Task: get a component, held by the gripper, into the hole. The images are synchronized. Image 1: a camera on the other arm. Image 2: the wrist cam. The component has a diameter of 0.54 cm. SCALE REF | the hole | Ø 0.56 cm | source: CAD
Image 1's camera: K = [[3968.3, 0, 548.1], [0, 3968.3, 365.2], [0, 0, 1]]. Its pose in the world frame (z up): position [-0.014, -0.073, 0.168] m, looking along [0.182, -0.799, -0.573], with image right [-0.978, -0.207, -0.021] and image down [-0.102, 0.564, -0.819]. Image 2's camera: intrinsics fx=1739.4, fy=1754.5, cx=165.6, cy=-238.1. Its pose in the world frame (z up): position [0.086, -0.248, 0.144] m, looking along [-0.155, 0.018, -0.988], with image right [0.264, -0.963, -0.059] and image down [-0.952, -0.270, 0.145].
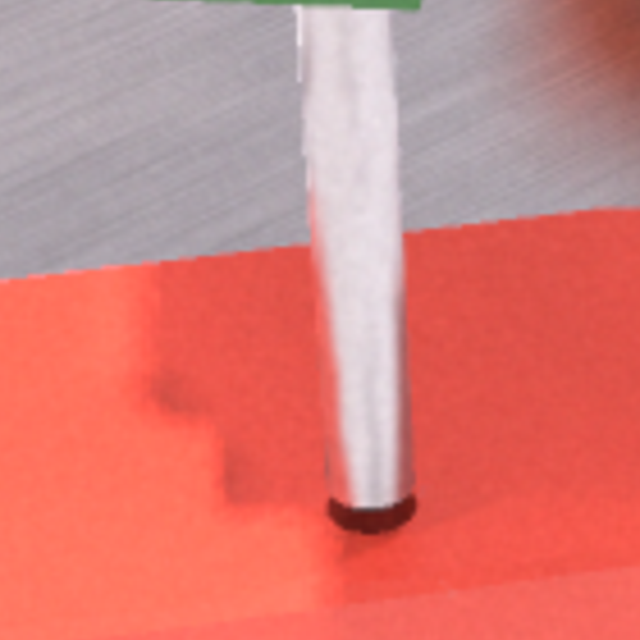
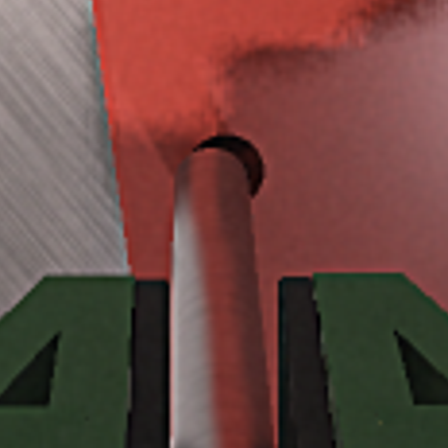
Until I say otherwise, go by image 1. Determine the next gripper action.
Swing the component's back end 2.9° nearer to the camera, pivoting on its tip. Shift the component 1.0 mm further from the camera. Then guide it straight in.
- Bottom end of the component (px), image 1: (371, 492)
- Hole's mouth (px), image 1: (371, 506)
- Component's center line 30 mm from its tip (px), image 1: (346, 48)
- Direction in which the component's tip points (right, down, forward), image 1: [0.02, 0.85, 0.53]
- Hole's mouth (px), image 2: (226, 171)
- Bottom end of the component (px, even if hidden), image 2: (210, 180)
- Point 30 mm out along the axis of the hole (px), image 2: (212, 376)
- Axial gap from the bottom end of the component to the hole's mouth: 1.8 mm
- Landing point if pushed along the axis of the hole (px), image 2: (211, 171)
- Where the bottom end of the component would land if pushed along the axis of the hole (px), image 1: (372, 516)
